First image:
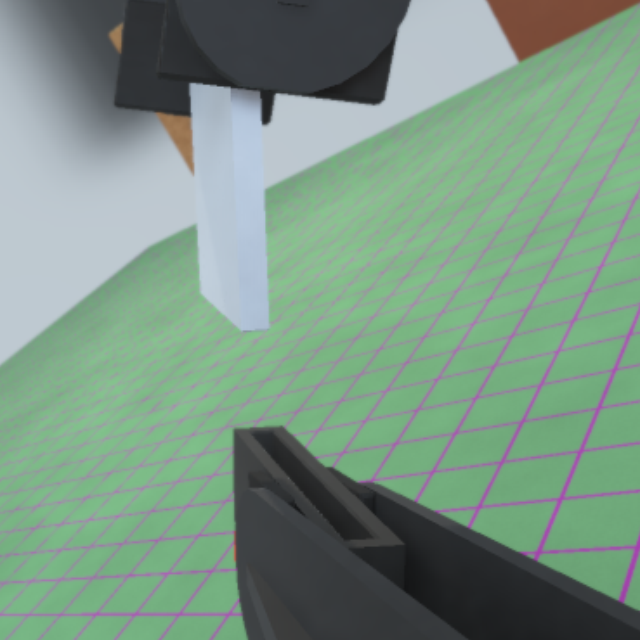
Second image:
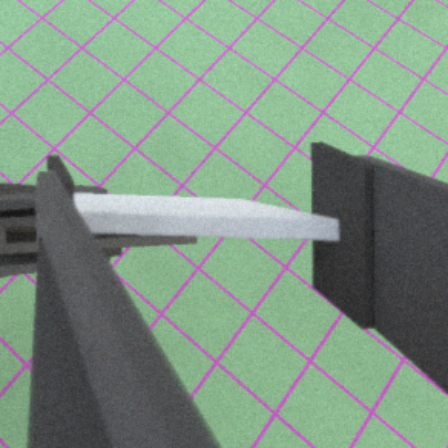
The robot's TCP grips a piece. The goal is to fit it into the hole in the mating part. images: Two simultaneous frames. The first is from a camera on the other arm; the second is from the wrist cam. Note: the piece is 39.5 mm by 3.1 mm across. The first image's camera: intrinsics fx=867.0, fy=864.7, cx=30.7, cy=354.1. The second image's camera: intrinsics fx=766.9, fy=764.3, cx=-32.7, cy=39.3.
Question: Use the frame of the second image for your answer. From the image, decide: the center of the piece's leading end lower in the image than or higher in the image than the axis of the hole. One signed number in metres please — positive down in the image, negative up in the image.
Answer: -0.009
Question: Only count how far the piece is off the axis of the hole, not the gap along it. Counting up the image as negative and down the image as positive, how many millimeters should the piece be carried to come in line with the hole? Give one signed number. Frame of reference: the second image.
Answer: +9 mm
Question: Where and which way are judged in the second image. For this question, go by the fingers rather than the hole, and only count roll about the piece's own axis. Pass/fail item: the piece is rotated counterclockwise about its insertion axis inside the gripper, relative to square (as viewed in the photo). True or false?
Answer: False
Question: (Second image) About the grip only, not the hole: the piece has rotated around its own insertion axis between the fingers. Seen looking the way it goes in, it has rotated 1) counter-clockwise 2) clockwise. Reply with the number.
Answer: 2
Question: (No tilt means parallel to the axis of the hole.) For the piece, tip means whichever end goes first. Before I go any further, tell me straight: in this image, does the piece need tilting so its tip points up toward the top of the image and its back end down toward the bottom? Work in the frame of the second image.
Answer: Yes
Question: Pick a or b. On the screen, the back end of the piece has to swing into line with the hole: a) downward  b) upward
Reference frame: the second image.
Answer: a
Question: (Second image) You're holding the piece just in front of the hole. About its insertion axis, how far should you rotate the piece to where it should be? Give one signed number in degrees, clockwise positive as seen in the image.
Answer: -5°
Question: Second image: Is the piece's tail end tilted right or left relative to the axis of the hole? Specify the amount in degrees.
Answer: 2° right
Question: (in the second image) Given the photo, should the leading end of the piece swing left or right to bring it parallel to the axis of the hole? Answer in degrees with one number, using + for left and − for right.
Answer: -2
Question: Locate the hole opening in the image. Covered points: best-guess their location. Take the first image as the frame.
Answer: (303, 475)
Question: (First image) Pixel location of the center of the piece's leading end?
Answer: (229, 309)
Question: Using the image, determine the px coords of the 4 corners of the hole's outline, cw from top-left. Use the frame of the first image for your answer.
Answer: (250, 431), (272, 430), (376, 537), (345, 539)
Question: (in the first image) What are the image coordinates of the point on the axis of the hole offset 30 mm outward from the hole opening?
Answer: (305, 248)
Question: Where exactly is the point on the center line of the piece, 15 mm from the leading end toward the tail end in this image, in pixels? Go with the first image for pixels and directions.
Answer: (223, 195)
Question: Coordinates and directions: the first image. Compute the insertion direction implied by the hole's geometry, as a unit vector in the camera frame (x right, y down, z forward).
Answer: [0.05, 0.98, 0.21]
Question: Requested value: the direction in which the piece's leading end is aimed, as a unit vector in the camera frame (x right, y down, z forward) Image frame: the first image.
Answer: [0.08, 0.98, 0.17]
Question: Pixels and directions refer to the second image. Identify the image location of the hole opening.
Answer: (96, 231)
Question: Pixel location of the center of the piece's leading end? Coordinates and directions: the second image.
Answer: (139, 203)
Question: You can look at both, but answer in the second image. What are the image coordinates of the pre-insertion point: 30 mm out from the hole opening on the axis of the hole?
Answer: (125, 257)
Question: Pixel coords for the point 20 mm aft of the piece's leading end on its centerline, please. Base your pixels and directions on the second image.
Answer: (172, 214)
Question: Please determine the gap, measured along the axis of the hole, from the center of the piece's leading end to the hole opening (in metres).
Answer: 0.022
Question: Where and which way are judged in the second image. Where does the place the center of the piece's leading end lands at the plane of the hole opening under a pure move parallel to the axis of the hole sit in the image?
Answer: (116, 191)
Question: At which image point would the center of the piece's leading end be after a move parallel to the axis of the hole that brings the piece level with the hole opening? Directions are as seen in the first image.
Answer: (230, 466)
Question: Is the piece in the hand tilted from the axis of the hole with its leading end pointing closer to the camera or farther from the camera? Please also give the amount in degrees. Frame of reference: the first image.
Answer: 2° closer
